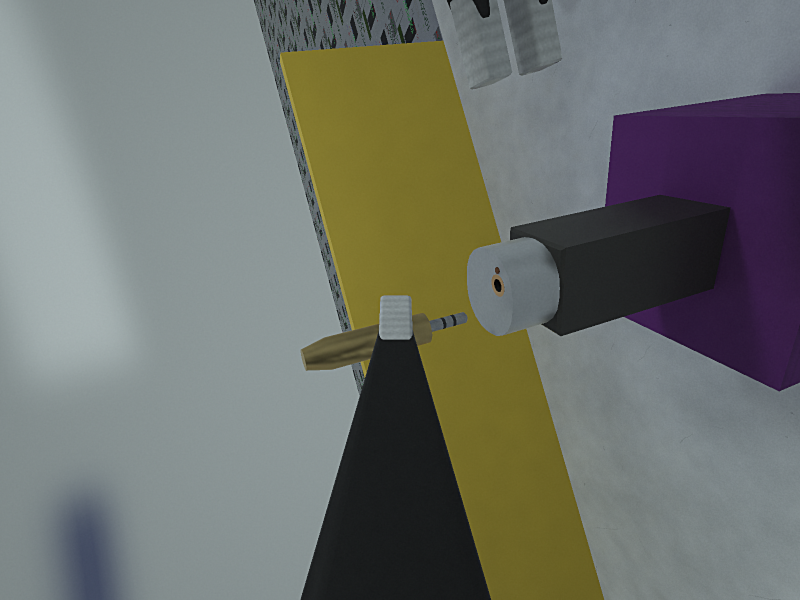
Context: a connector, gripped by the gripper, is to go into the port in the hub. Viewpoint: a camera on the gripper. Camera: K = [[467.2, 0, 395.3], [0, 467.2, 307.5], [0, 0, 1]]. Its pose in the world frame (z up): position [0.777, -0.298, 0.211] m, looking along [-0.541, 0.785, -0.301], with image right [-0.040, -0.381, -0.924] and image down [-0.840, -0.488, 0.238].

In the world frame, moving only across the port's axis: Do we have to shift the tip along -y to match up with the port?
Yes
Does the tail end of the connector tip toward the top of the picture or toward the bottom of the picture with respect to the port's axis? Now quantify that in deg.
1 degree up
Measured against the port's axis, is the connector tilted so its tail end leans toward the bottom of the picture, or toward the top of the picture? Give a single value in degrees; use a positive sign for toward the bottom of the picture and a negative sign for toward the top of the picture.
-1
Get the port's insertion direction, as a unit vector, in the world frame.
[0.00, 0.00, -1.00]
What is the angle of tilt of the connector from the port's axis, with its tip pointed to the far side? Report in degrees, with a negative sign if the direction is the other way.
2
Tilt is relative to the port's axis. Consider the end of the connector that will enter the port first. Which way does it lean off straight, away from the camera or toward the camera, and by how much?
Away from the camera, 2°
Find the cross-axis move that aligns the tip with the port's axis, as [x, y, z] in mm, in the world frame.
[11.3, -4.0, 0.0]
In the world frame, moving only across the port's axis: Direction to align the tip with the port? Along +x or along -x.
+x
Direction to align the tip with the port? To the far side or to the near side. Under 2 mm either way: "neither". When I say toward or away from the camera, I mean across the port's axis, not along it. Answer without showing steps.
Near side
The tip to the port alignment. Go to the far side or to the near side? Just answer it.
Near side
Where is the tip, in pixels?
(465, 317)
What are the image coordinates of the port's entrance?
(497, 285)
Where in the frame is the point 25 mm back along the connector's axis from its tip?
(391, 336)
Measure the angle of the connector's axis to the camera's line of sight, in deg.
63
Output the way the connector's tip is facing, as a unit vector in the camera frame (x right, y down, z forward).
[0.92, -0.22, 0.33]
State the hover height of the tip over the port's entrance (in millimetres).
8.1
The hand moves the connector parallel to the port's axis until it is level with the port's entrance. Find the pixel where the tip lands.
(488, 310)
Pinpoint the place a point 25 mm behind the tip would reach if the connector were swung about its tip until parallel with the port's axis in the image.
(391, 337)
